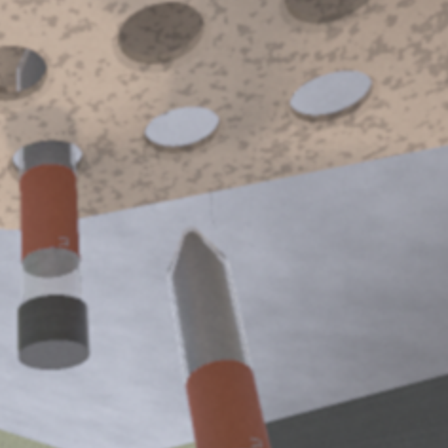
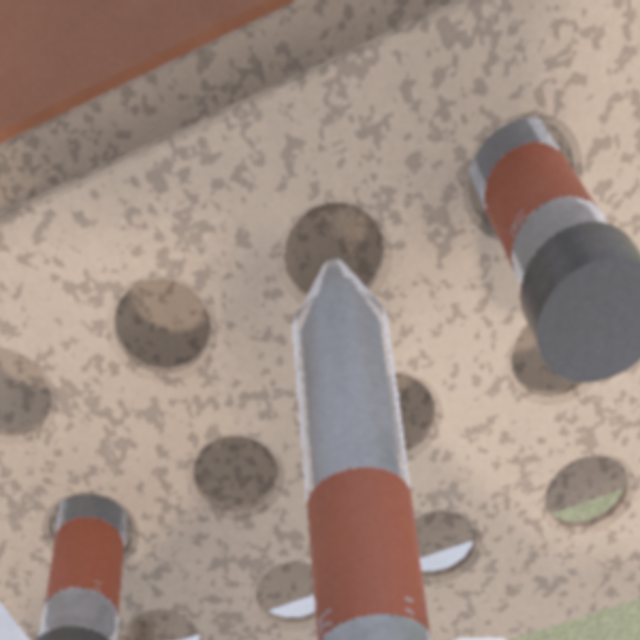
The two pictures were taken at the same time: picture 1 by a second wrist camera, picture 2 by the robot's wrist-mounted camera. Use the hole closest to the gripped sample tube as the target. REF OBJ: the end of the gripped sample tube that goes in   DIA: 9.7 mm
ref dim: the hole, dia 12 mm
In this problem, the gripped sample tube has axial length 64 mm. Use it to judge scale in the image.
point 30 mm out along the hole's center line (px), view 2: [360, 384]
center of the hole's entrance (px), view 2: [334, 258]
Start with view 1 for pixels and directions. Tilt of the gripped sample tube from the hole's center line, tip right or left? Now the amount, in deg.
4° left
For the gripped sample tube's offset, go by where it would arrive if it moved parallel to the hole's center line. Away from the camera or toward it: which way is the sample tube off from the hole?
away
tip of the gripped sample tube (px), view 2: [333, 268]
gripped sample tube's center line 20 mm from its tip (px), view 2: [349, 411]
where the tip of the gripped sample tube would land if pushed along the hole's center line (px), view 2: [323, 214]
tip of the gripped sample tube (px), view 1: [190, 232]
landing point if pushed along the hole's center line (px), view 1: [183, 154]
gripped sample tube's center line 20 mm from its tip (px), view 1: [208, 323]
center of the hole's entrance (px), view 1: [182, 135]
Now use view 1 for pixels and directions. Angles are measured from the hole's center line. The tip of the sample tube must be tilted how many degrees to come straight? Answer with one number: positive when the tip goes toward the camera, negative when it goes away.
+16°
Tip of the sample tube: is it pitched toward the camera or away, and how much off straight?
Away, 16°
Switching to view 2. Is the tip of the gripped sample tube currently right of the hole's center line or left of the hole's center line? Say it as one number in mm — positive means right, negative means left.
0
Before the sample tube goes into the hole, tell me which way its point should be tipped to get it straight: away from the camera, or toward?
Away
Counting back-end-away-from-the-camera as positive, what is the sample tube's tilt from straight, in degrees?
16 degrees
